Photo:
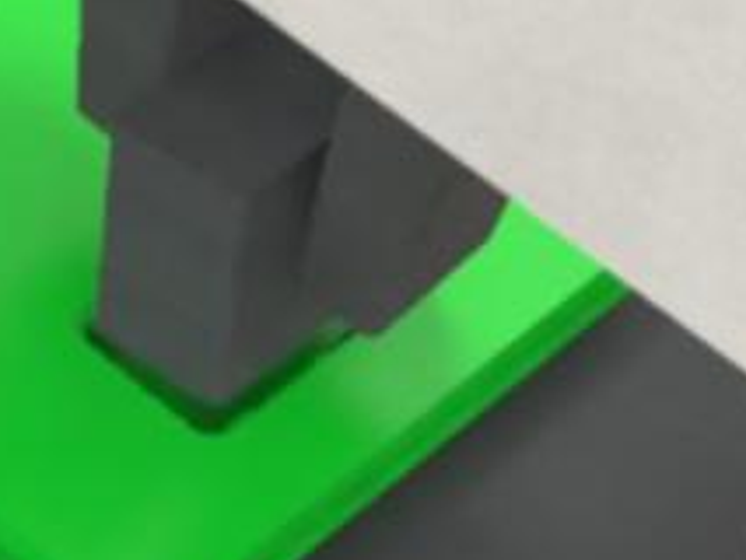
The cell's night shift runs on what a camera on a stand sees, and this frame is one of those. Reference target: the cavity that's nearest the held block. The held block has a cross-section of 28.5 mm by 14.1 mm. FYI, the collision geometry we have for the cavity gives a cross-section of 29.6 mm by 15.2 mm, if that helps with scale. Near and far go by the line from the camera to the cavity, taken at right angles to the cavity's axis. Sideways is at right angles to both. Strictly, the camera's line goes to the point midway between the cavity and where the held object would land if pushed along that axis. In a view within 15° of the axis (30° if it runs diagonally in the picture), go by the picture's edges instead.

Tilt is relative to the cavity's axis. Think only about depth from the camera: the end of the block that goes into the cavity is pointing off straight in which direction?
Toward the camera

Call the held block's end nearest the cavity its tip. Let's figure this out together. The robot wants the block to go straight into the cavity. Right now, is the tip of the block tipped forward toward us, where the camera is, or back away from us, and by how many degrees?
Forward toward us, 4 degrees.

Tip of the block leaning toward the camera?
Yes

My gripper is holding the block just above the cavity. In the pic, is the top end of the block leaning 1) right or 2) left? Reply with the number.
2

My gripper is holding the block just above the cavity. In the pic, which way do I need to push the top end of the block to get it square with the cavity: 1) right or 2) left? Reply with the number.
1

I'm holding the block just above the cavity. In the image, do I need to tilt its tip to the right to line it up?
No
